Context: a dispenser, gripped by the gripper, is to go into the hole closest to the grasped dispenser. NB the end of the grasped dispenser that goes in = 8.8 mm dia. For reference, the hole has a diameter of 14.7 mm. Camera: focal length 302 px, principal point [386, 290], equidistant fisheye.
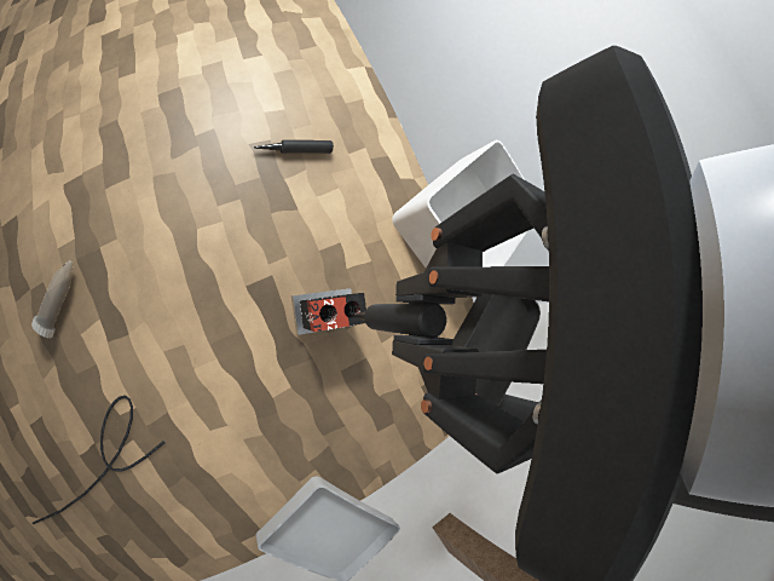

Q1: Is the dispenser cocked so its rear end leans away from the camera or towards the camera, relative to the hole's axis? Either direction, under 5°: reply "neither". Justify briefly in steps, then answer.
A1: Tip at [356, 315]
50 mm back along its center line: [395, 318]
If it were straight, that would be at [395, 318]
The difference has a component of 0.0 px away from the camera
At about 1.81 px/mm, that's 0.0 / 1.81 = 0.0 mm
Its rear end leans asin(0.0 / 50) = 0° that way
Answer: neither
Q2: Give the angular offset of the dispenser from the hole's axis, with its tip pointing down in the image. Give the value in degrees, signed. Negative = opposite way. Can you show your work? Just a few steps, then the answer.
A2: Tip at [356, 315]
50 mm back along its center line: [395, 318]
If it were straight, that would be at [395, 318]
The difference has a component of 0.0 px down in the image
At about 2.07 px/mm, that's 0.0 / 2.07 = 0.0 mm
Its rear end leans asin(0.0 / 50) = 0° that way
Answer: 0
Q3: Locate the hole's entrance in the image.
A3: [328, 313]
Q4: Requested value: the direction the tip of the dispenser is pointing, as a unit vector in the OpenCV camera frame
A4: [-0.47, 0.05, 0.88]
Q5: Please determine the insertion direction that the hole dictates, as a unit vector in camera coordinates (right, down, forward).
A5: [-0.47, 0.05, 0.88]
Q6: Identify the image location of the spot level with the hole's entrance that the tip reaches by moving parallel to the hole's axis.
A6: [331, 313]
